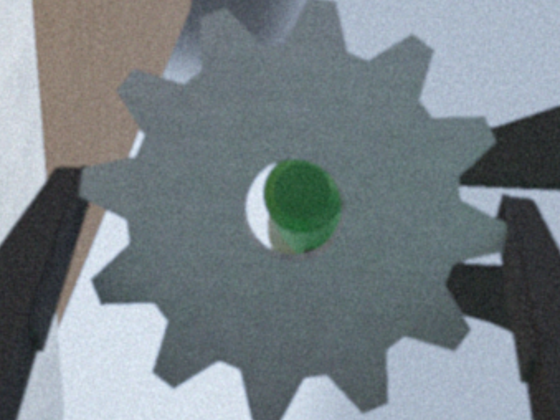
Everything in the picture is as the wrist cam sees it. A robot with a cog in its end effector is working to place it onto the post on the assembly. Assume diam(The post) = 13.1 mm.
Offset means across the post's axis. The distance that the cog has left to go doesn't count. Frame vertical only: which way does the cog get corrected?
Toward the top

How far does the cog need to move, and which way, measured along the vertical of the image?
4.2 mm toward the top

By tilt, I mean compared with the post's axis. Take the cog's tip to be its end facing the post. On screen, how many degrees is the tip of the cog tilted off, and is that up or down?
10°, up

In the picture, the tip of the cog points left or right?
left

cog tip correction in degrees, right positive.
3

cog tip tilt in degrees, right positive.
-3
